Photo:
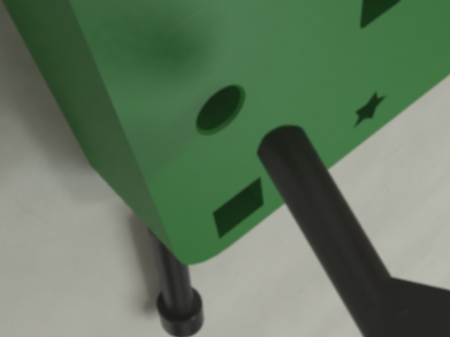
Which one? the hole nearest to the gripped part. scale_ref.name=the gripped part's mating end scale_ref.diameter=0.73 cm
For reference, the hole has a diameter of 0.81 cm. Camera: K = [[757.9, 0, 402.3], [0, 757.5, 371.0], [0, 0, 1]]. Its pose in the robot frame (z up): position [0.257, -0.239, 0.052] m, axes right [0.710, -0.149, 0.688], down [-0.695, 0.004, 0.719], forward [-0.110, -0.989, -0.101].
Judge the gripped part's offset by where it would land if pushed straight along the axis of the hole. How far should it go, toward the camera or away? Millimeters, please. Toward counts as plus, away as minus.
-3.3 mm
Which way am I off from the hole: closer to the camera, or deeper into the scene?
Closer to the camera.
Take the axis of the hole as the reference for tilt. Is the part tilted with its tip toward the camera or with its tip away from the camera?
It's tilted 5° with its tip away from the camera.
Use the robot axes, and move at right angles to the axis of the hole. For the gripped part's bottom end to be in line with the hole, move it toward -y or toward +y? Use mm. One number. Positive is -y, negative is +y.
3.2
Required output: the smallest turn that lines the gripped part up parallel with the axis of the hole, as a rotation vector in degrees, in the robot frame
[5, 13, 0]
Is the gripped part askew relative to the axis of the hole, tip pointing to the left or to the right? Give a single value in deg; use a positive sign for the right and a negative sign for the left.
13
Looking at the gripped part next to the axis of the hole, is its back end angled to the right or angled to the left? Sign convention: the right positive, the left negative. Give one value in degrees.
-13
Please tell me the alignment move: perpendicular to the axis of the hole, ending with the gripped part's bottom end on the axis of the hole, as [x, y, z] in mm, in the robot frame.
[-3.1, -3.2, 0.0]
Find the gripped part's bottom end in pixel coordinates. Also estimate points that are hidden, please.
[277, 138]
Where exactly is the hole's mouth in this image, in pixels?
[220, 110]
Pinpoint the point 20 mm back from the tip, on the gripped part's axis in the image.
[349, 259]
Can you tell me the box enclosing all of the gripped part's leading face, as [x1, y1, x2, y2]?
[259, 124, 295, 151]
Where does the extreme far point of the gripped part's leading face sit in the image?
[284, 145]
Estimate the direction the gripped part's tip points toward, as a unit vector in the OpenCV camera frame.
[-0.50, -0.85, 0.16]
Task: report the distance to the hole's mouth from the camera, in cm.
11.7 cm
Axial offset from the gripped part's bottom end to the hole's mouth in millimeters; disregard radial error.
10.4 mm
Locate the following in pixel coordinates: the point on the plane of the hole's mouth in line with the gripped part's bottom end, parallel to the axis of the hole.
[227, 86]
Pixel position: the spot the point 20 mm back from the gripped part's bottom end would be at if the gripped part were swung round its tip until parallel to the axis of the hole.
[378, 241]
